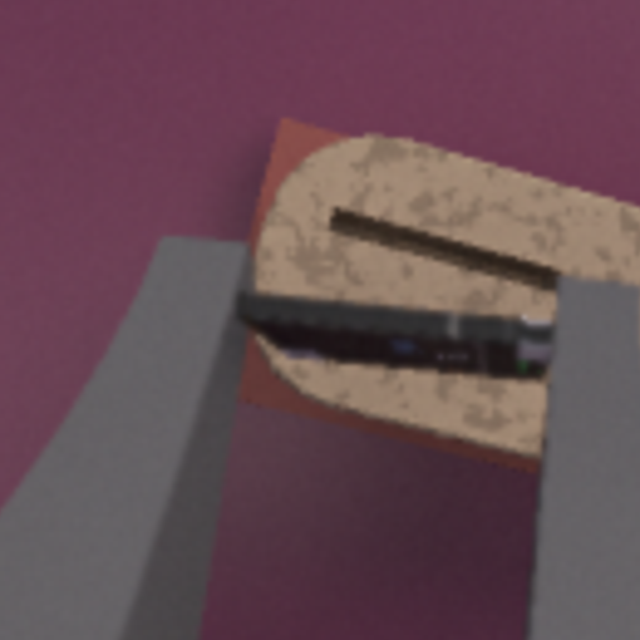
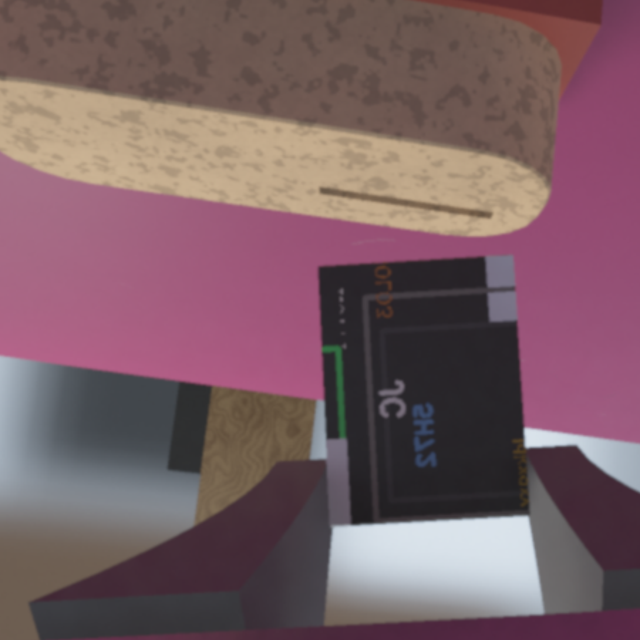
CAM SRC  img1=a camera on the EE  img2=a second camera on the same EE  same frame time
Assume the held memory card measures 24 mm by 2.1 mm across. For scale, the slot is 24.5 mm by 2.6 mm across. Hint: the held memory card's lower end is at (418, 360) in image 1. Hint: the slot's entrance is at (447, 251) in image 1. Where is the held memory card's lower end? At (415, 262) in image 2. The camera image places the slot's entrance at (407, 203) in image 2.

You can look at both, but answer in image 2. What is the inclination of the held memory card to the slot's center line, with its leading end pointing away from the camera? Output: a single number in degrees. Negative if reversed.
-2
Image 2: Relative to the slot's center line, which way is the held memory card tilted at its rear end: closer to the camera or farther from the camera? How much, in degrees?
farther, 2°
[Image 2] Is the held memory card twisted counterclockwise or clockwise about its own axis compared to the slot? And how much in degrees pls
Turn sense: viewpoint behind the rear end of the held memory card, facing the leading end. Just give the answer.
counterclockwise, 8°
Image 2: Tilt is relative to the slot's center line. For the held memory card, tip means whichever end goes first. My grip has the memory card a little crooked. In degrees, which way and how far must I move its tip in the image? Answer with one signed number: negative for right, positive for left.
-9°
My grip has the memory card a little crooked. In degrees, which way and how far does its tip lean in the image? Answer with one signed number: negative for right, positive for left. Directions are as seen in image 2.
9°
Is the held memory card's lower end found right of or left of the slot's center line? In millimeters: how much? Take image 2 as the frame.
right, 1.9 mm
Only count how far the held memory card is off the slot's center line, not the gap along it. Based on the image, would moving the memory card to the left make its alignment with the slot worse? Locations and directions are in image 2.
No
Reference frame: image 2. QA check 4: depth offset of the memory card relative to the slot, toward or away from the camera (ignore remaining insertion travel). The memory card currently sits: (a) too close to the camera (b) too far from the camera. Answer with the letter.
a
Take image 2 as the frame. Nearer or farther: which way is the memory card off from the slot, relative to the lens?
Nearer
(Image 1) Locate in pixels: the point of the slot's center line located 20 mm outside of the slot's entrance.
(472, 231)
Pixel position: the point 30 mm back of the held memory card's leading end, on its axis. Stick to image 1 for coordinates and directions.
(398, 322)
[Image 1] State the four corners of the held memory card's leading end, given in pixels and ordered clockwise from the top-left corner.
(292, 336), (545, 361), (543, 383), (289, 358)
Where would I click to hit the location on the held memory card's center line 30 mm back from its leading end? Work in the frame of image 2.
(429, 505)
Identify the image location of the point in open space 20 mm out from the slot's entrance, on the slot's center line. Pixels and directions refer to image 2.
(392, 342)
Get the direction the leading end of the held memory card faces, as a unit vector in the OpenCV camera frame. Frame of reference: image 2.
[-0.06, -1.00, 0.08]
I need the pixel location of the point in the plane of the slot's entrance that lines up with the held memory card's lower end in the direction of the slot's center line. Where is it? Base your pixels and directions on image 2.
(425, 166)
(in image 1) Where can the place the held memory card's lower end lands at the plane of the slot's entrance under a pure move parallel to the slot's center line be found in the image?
(407, 363)
